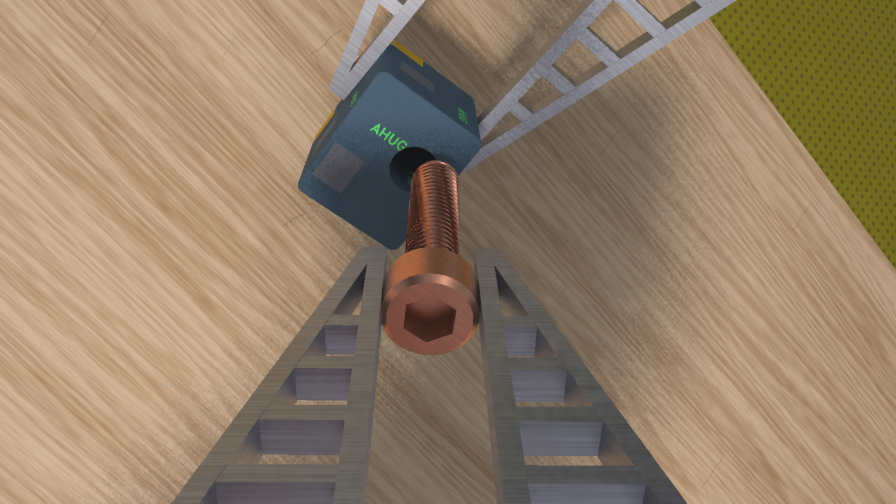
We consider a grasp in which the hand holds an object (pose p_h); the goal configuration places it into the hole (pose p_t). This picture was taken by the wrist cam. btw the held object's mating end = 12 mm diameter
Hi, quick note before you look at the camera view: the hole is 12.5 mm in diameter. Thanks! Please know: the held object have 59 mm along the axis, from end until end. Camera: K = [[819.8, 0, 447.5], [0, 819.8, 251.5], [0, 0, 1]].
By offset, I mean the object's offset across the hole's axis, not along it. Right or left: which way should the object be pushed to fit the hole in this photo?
It should be pushed to the left.
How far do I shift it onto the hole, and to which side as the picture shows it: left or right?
5.5 mm to the left
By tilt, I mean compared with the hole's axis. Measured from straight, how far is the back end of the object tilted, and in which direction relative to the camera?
3°, away from the camera
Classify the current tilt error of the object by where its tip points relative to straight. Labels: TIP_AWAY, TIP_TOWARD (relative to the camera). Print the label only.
TIP_TOWARD
